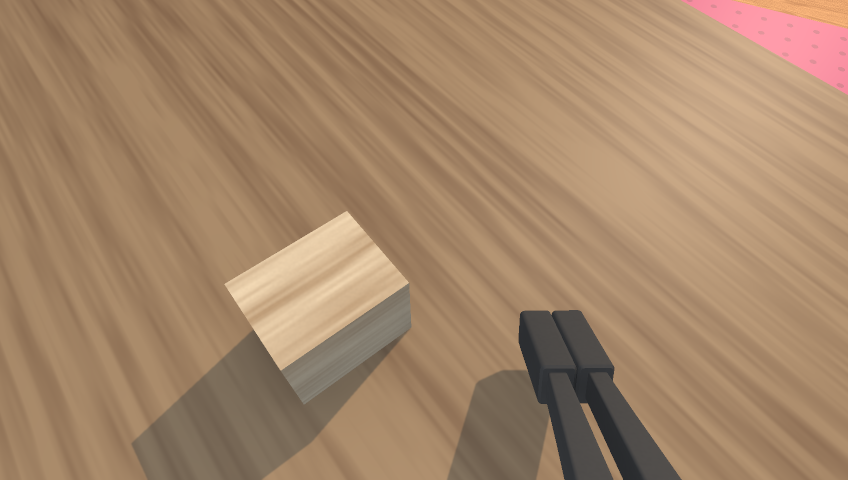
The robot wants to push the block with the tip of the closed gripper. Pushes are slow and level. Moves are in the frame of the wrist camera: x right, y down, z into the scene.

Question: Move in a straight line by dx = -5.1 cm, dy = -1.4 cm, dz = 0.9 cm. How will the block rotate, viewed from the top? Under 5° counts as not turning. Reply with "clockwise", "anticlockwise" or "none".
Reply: anticlockwise

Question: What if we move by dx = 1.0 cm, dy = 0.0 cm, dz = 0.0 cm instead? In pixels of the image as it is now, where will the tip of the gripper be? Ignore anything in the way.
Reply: [588, 326]

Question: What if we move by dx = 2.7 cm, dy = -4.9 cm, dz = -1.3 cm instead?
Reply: [685, 112]

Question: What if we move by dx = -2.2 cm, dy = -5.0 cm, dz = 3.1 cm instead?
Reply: [452, 143]
